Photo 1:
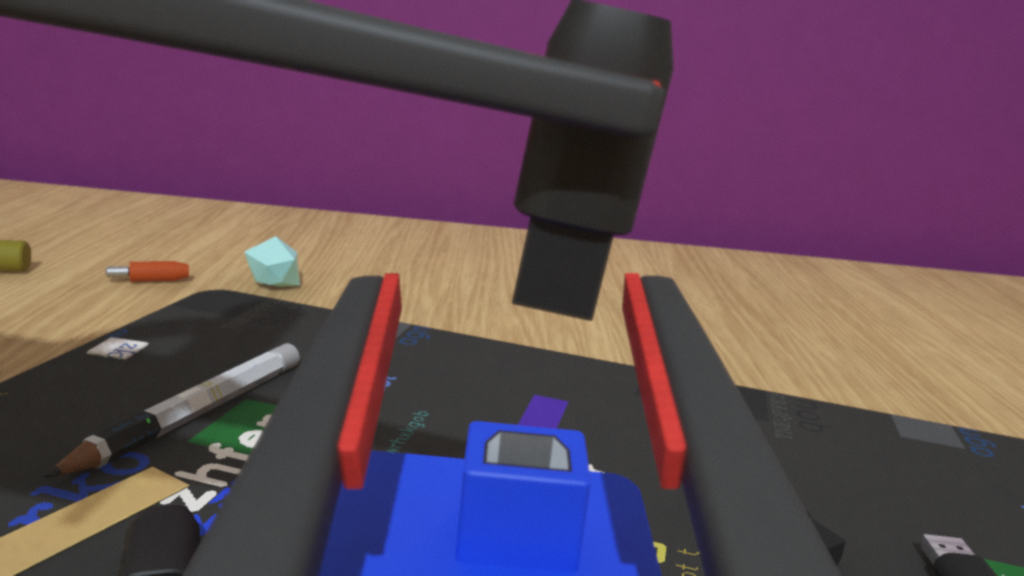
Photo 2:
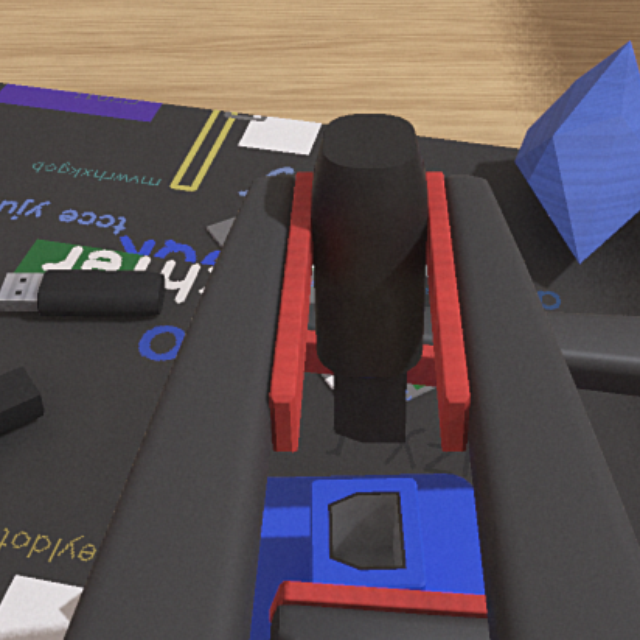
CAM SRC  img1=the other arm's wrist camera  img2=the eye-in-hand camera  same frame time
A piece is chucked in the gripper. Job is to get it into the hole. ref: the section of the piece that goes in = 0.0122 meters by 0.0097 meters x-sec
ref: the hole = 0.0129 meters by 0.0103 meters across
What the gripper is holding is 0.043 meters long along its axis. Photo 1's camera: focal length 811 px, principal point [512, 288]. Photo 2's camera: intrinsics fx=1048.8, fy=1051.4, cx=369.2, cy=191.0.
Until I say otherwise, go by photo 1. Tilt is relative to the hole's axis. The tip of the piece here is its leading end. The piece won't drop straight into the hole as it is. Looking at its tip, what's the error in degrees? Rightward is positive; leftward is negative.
-6.0°
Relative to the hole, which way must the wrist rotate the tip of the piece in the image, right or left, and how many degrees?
Right, 6.0 degrees
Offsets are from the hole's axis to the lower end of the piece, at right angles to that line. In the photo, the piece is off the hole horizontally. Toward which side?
The right side
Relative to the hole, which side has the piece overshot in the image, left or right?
Right
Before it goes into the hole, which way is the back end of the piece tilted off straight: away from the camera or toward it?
The back end is tilted 1.7° away from the camera.
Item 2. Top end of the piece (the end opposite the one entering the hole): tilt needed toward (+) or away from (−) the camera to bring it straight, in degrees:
1.7°
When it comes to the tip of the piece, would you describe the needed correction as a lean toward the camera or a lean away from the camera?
Away
